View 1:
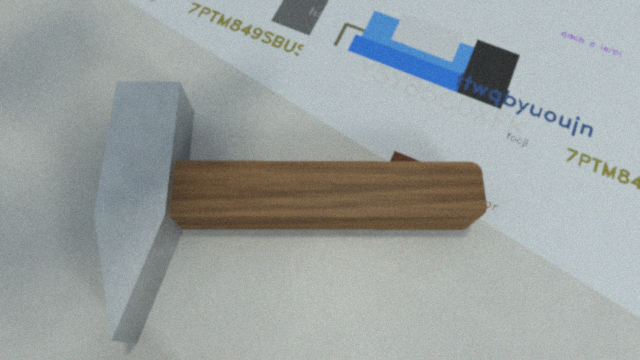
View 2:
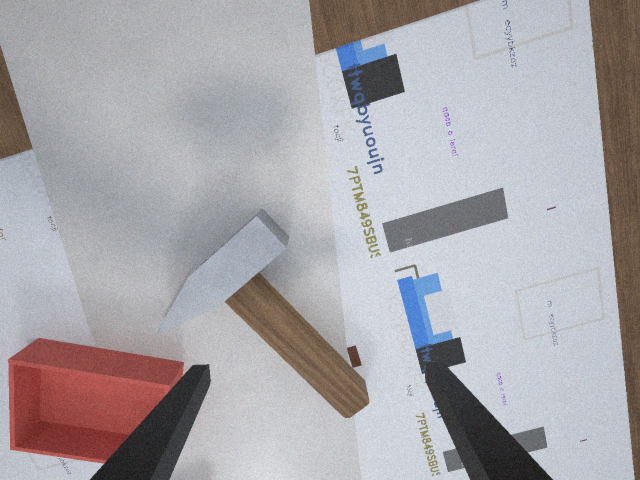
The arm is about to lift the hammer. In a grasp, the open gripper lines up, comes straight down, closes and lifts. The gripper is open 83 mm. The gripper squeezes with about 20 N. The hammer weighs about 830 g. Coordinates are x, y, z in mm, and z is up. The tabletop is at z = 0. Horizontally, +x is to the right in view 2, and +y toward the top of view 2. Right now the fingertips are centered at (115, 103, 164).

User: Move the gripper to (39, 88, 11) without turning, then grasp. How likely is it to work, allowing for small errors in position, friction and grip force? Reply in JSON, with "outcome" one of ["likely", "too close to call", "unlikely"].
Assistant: {"outcome": "too close to call"}

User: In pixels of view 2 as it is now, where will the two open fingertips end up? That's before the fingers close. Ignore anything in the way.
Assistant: (170, 272) and (273, 271)

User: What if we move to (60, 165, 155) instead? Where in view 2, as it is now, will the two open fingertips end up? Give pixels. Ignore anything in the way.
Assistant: (50, 208) and (279, 206)

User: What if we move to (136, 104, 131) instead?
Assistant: (274, 327) and (449, 325)

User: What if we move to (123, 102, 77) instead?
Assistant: (262, 288) and (395, 286)

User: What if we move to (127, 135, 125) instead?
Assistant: (254, 261) and (431, 259)
